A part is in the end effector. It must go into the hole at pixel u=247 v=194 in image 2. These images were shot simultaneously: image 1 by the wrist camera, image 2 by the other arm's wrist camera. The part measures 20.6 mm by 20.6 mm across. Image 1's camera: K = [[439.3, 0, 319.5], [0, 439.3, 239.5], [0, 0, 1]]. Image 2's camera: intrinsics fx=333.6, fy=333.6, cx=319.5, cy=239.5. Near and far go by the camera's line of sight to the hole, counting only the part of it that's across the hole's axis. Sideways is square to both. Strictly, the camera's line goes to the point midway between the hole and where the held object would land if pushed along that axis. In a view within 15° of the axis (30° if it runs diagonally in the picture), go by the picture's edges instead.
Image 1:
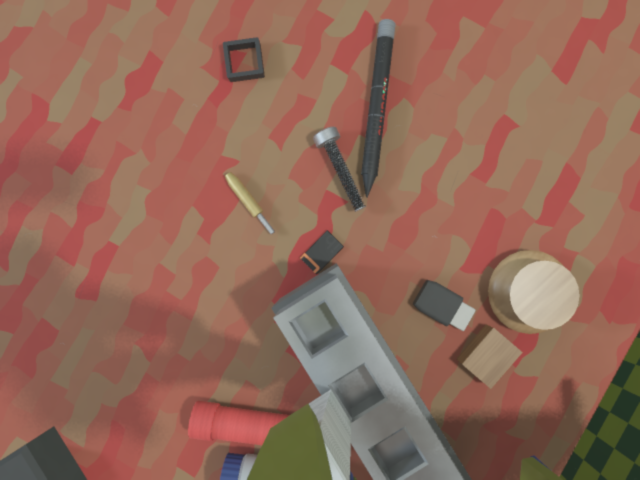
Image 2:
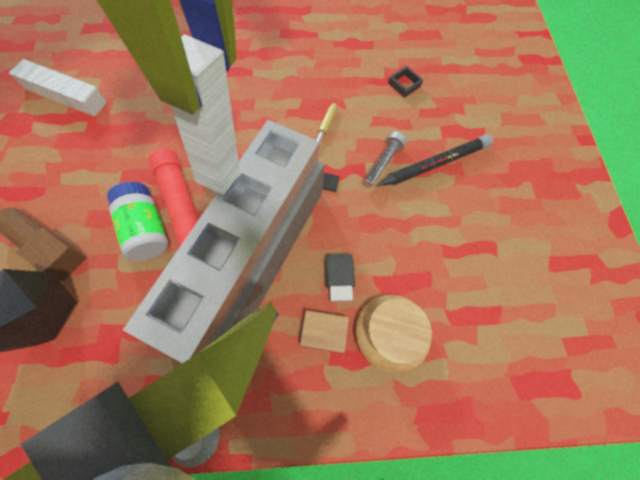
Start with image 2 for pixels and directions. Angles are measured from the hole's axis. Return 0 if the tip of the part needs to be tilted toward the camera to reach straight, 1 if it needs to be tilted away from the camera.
1

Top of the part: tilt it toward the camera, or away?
Toward

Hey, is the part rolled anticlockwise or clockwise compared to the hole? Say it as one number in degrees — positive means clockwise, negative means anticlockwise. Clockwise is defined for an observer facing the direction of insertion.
-1

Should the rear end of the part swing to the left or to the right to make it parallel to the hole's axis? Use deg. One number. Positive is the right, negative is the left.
-8

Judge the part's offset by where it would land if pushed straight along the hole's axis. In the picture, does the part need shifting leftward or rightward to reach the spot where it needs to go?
It needs shifting rightward.

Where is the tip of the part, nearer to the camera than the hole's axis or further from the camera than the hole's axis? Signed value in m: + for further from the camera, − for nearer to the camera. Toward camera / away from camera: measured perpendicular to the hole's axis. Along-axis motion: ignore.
+0.0168

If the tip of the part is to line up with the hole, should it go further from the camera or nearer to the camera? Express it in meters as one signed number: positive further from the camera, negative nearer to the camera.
-0.0168
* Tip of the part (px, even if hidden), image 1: (325, 415)
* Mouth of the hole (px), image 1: (358, 392)
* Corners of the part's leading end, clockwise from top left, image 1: (302, 409), (330, 391), (348, 421), (320, 440)
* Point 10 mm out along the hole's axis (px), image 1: (359, 398)
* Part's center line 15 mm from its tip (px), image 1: (323, 422)
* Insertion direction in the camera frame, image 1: [0.02, 0.01, 1.00]
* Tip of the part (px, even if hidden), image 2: (218, 178)
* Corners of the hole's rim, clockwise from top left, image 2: (242, 175), (270, 187), (253, 213), (225, 200)
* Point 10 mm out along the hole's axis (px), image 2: (245, 186)
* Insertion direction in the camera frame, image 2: [-0.03, 0.36, 0.93]
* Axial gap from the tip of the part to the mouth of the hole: 0.0033 m
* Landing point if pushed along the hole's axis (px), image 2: (219, 181)
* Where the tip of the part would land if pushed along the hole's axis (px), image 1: (325, 413)
